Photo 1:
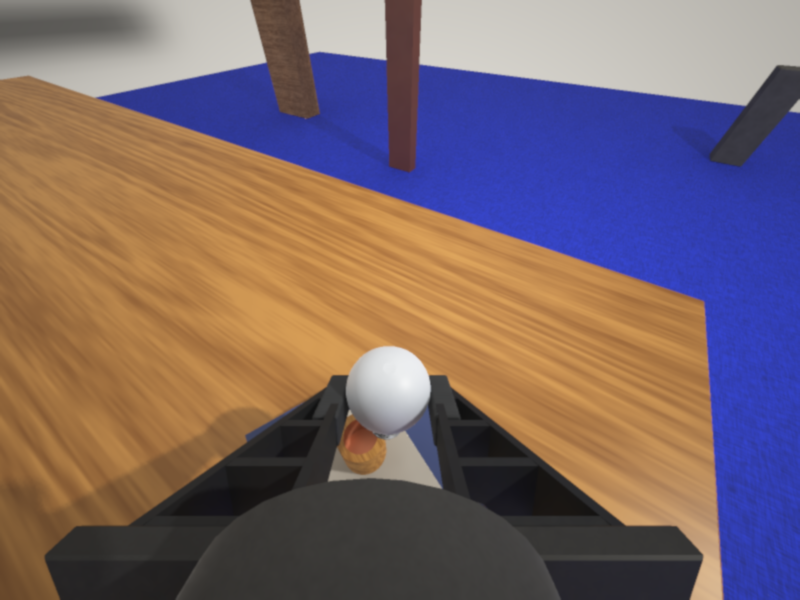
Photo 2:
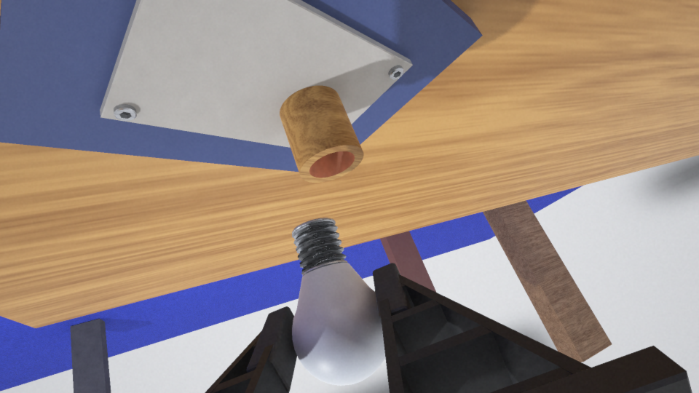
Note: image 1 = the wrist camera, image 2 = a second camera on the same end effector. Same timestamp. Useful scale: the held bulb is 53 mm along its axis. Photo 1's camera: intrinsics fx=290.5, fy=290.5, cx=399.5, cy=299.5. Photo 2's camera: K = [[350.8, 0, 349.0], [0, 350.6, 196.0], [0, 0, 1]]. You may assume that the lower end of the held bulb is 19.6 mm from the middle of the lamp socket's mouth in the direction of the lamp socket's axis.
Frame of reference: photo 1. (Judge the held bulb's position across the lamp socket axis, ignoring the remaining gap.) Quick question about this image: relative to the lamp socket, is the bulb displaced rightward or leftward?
It's displaced rightward.
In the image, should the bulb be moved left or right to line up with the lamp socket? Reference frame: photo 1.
Left
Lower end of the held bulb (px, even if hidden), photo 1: [386, 421]
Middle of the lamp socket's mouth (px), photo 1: [360, 435]
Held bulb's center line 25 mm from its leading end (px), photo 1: [387, 400]
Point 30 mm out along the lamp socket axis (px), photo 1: [353, 414]
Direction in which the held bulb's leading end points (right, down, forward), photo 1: [-0.05, 0.67, 0.74]
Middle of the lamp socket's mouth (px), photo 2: [332, 165]
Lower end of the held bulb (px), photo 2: [313, 226]
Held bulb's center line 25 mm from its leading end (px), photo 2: [332, 293]
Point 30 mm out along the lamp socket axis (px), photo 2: [359, 236]
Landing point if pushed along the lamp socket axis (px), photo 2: [298, 180]
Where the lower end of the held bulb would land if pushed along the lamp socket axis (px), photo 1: [388, 435]
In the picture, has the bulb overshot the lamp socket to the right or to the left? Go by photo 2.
It has overshot to the left.
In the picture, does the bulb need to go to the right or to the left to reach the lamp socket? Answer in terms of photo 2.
It needs to go to the right.
